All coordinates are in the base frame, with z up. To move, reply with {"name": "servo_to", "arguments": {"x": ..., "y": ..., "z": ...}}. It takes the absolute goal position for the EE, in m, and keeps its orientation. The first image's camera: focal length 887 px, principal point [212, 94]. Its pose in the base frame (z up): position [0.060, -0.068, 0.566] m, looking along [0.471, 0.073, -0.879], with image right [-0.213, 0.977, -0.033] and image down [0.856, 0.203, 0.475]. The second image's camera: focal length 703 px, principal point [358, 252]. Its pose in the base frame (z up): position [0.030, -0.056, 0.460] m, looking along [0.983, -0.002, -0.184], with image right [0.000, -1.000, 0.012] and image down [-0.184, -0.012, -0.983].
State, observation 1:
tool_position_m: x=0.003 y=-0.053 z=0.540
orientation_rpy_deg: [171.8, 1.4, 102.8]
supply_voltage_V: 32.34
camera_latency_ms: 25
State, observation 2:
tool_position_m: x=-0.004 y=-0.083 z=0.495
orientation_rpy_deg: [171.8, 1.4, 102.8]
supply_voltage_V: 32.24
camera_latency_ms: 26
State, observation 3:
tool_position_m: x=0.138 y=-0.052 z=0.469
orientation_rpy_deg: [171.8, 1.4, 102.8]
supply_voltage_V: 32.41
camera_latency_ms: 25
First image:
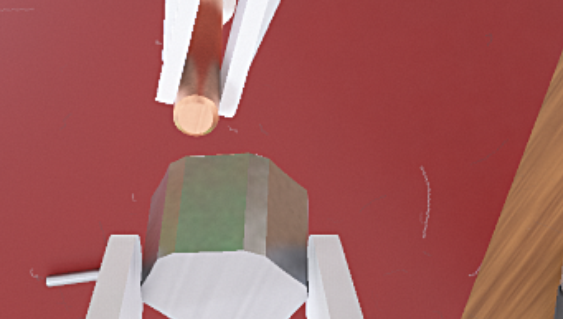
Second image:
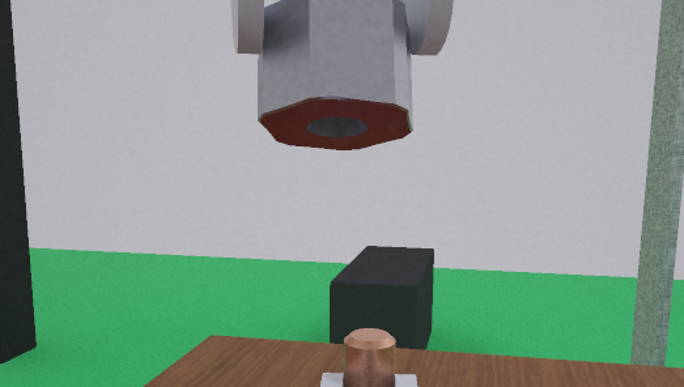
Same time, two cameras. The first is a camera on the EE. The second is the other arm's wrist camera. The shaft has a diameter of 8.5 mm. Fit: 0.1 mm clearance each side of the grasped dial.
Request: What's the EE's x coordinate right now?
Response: 0.138 m
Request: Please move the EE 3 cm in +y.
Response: {"name": "servo_to", "arguments": {"x": 0.138, "y": -0.022, "z": 0.469}}
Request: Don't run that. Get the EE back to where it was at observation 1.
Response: {"name": "servo_to", "arguments": {"x": 0.003, "y": -0.053, "z": 0.540}}
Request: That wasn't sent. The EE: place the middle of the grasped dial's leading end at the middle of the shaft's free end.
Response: {"name": "servo_to", "arguments": {"x": 0.145, "y": -0.057, "z": 0.435}}
